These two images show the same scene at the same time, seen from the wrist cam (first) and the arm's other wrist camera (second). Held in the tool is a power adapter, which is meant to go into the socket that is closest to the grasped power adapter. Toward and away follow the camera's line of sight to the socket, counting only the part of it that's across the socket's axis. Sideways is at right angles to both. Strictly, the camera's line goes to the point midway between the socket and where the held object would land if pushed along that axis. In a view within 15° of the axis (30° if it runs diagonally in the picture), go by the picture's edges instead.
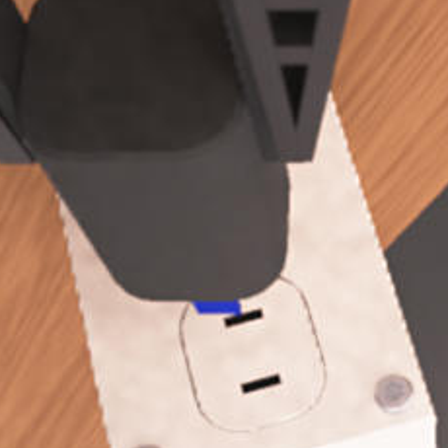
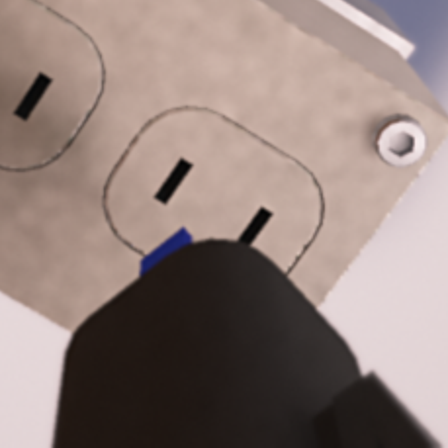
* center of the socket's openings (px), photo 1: (252, 350)
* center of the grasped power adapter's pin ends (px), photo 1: (223, 272)
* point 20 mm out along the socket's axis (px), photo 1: (233, 302)
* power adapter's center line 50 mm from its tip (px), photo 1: (139, 72)
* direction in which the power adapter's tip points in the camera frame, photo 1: [-0.03, 0.37, 0.93]
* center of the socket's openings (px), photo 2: (213, 205)
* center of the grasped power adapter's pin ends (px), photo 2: (203, 286)
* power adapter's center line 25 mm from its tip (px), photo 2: (216, 429)
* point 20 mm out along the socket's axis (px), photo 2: (224, 279)
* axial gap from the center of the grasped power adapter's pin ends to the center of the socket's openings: 24.5 mm
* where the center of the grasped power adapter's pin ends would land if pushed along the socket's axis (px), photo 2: (193, 194)
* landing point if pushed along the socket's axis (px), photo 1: (247, 334)

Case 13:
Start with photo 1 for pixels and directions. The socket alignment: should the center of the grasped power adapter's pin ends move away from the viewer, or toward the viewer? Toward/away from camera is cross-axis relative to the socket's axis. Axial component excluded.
toward

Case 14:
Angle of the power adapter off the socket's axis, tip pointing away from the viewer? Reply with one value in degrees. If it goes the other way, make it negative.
0

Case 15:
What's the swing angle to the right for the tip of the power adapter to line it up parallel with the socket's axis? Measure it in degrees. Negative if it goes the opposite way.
-1

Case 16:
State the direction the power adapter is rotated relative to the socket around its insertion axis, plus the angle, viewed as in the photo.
clockwise, 16°
